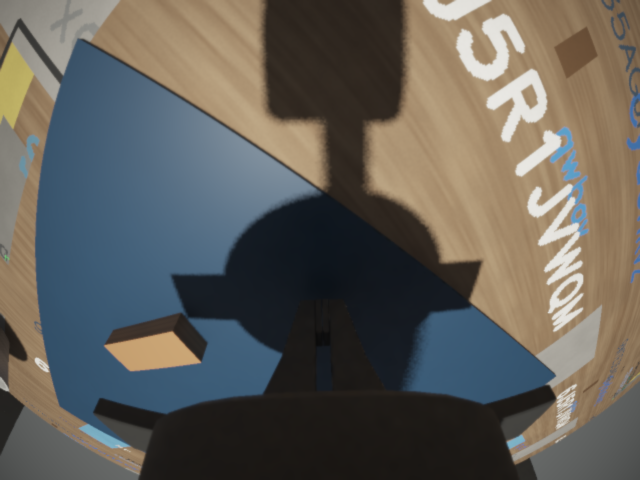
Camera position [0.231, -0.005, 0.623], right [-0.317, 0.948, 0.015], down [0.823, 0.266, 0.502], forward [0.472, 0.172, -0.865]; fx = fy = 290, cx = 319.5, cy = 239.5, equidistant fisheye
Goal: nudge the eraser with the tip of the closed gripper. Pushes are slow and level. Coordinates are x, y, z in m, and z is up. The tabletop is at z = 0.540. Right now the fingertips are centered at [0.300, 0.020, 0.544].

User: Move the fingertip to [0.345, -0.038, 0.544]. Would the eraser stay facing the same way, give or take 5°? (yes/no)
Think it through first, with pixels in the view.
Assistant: The push goes from [321, 306] to [171, 339].
In the view, it goes mostly left.
The center of mass is at [151, 345].
The push's line passes through the center of mass.
Pushing left, through the center of mass, slides it with almost no turn.
Answer: yes
